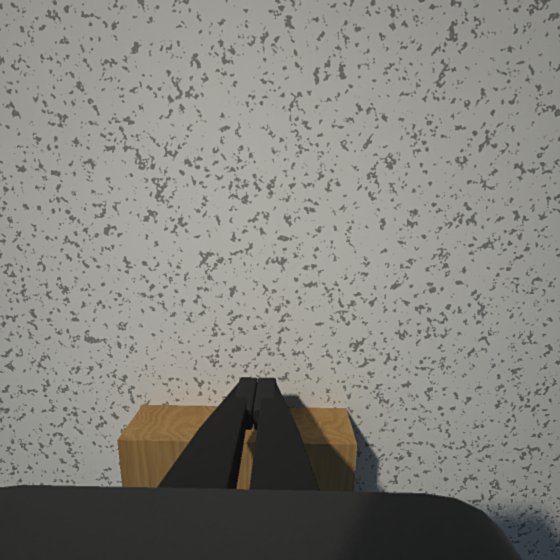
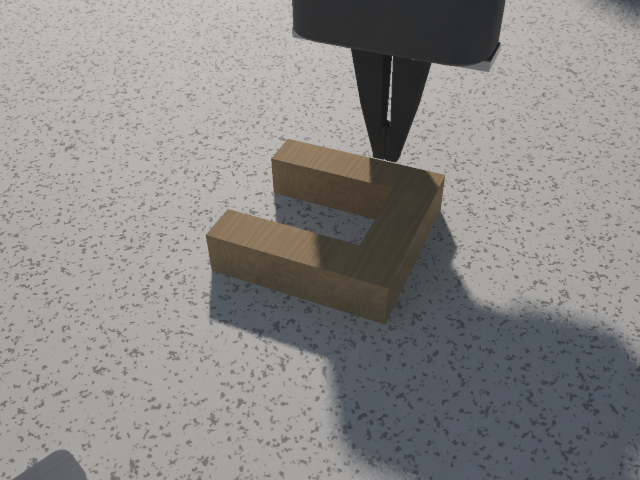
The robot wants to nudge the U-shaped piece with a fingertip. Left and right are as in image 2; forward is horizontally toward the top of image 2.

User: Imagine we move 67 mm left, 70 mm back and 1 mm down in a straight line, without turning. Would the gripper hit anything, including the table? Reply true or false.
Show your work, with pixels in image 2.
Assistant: Path of the gripper's tip: [386, 156] to [263, 240]
Height above the table: 14 mm to 13 mm
After 15 mm, a finger hits the U-shaped piece at [382, 160].
Answer: true
